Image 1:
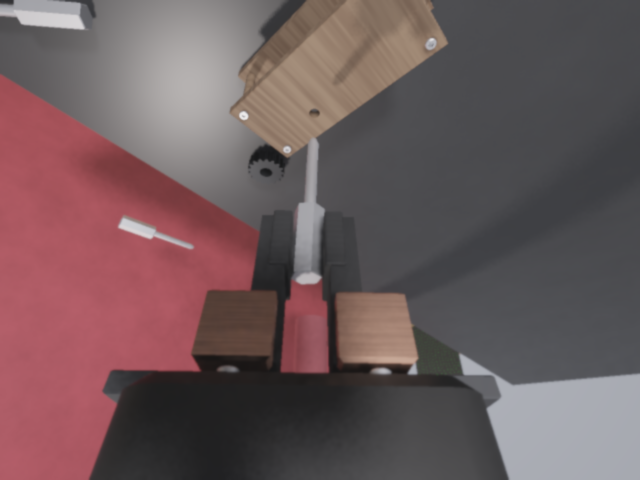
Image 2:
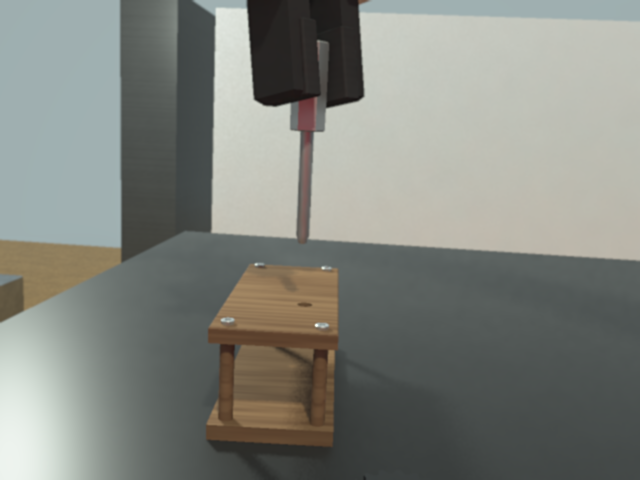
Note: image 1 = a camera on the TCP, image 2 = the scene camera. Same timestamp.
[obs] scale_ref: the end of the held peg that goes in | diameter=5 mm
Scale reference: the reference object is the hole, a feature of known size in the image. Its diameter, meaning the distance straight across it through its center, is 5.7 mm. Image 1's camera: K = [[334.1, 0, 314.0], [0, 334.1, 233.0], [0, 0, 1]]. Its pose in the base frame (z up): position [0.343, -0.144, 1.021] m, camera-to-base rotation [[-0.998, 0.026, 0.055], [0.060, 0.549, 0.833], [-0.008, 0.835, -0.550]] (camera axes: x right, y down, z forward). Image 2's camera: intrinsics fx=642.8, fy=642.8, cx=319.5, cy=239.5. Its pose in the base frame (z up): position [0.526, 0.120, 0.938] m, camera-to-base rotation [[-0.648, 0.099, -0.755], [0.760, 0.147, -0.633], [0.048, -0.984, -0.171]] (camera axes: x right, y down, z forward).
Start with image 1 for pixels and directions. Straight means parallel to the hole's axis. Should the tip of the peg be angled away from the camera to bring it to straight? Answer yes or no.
yes
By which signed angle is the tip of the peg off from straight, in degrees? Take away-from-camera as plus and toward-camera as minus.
-1.5°
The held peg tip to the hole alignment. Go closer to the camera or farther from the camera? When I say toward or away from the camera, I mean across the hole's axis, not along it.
Farther
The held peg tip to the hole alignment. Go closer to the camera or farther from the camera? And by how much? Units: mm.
2.3 mm farther
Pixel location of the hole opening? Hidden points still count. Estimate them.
(314,113)
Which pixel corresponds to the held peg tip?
(313,140)
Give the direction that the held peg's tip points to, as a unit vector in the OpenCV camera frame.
[0.04, -0.85, 0.53]
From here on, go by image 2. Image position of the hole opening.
(304,304)
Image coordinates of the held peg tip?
(302,243)
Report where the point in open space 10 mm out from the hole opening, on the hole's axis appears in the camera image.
(305,278)
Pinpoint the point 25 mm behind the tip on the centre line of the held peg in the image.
(305,175)
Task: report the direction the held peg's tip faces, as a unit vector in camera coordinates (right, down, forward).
[-0.05, 0.98, 0.21]
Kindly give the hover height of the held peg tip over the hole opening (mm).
23.1
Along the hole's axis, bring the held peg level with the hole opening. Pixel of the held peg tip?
(299,303)
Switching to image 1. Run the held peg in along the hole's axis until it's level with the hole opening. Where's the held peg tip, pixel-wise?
(313,109)
